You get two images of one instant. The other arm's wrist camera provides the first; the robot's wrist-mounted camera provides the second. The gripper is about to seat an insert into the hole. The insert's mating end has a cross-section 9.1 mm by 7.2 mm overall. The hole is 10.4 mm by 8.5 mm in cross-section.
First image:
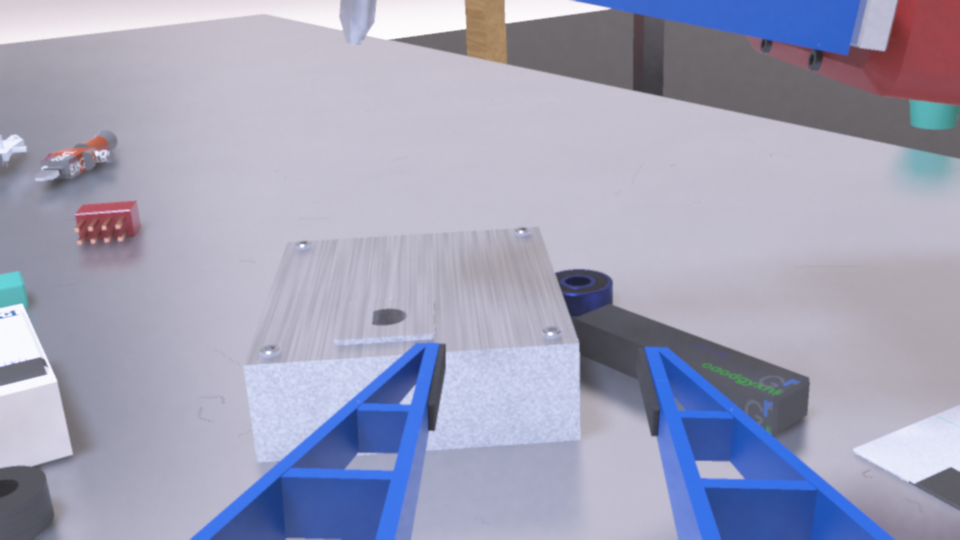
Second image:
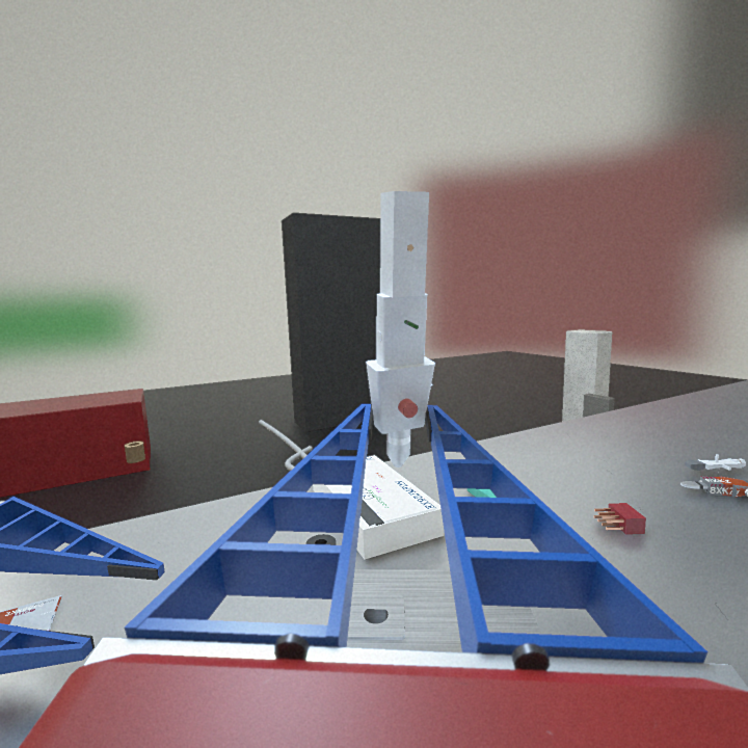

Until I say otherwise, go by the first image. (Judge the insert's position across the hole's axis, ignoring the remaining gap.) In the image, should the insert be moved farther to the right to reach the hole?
Yes

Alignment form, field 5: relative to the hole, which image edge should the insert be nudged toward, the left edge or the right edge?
Right edge

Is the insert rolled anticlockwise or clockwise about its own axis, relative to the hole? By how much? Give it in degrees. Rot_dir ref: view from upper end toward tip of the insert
anticlockwise, 24°

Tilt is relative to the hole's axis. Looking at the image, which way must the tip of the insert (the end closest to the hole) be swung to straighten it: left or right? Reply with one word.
right

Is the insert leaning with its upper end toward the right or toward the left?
Its upper end is leaning toward the right.

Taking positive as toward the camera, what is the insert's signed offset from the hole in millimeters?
-10.9 mm
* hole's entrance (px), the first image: [385, 316]
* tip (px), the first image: [352, 43]
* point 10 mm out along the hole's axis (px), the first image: [382, 279]
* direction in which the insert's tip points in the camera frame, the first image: [-0.13, 0.94, 0.31]
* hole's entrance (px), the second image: [375, 614]
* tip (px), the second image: [398, 464]
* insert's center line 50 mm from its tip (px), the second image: [400, 344]
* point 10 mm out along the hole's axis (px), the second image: [375, 593]
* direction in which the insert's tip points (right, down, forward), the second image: [0.00, 0.94, 0.34]
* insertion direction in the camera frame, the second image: [0.03, 0.99, 0.17]
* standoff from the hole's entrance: 65.0 mm
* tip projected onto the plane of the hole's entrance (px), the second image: [401, 609]
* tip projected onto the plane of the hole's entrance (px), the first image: [375, 300]

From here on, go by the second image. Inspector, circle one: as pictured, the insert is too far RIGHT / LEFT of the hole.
Right

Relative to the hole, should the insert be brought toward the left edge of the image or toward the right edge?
It should be brought toward the left edge.

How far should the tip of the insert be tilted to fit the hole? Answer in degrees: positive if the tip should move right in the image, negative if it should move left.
+2°
